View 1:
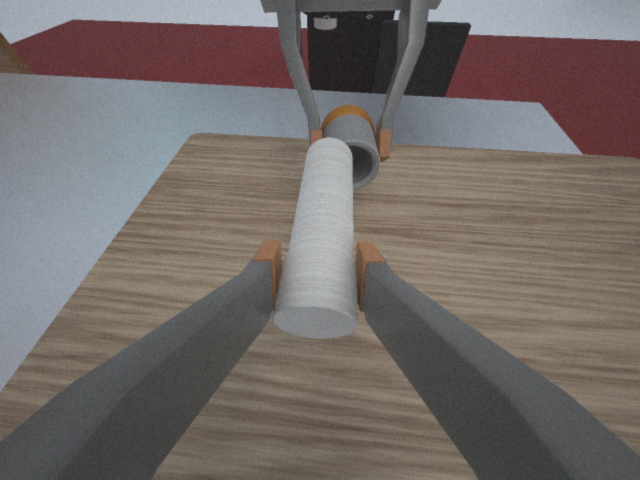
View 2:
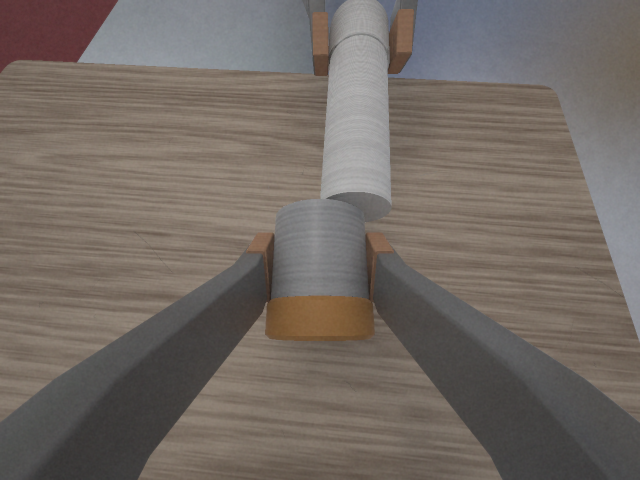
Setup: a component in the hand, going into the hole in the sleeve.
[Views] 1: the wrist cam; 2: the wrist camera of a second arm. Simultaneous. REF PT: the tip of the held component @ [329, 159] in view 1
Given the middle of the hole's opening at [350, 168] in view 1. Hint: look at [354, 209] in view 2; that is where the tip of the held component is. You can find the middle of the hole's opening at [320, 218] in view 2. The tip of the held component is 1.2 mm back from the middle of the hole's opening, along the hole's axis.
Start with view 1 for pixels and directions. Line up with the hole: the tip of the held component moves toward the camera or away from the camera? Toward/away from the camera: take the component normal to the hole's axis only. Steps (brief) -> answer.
View 1: tip at [329, 159], hole at [350, 168]
View 2: tip at [354, 209], hole at [320, 218]
Let g be the gap along the axis, d the offset away from view 1's camera, and s the offset to the right in view 1
s ≈ -14.7 mm
In view 1 it looks -8.1 mm out along the axis: 0.57 g + 0.82 d + 0.05 s = -8.1
In view 2 it looks 4.3 mm out along the axis: 0.92 g - 0.39 d + 0.04 s = 4.3
Solving: g = 1.2 mm, d = -9.8 mm
So: Away
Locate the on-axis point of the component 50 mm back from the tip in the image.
[324, 208]
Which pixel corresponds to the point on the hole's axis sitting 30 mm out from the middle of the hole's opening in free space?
[354, 195]
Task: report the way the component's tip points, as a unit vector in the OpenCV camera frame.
[0.07, -0.77, 0.63]
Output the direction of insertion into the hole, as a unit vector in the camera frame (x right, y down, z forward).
[0.01, -0.77, 0.64]
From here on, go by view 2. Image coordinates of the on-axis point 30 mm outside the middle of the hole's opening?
[320, 165]
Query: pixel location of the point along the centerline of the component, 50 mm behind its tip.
[356, 120]
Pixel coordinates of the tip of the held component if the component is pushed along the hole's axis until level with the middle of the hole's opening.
[354, 211]
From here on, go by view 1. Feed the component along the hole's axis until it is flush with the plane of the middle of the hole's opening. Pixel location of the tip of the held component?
[329, 158]
